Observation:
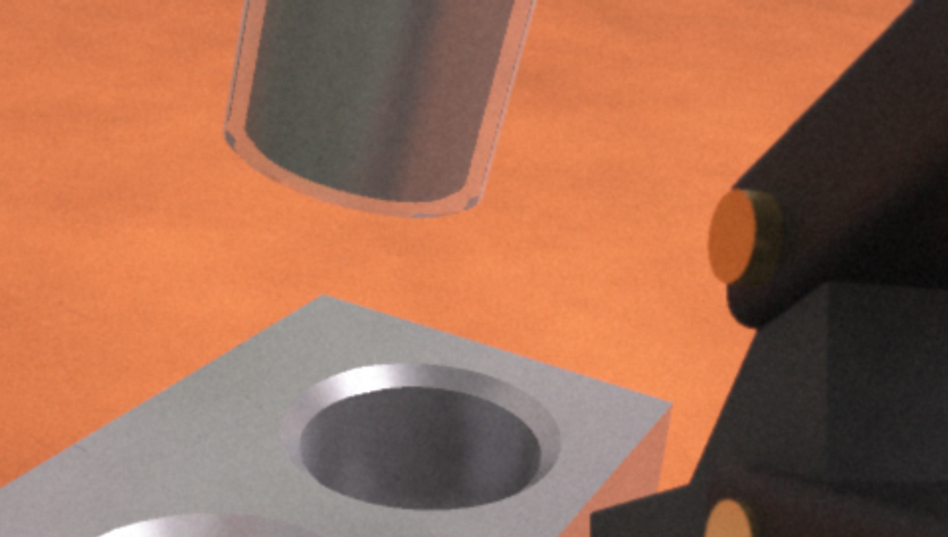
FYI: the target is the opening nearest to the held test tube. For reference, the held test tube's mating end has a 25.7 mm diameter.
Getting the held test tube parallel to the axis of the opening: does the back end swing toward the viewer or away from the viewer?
Toward
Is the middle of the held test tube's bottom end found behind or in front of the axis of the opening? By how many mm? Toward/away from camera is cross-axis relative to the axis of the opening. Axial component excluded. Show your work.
Lower end at (353, 170), opening at (422, 430)
Gap along the axis ≈ 27.5 mm
Pushed straight in, it lands at (349, 413)
Its miss has a component of 14.3 px away from the viewer
Scale that way ≈ 4.71 px/mm
Offset = 14.3 / 4.71 = 3.0 mm
Answer: 3.0 mm behind
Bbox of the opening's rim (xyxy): [299, 371, 542, 498]
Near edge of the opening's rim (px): (423, 498)
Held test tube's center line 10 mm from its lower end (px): (376, 68)
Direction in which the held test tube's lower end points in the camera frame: [-0.27, 0.84, 0.48]
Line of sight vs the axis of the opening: 59 deg
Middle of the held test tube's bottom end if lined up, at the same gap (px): (434, 185)
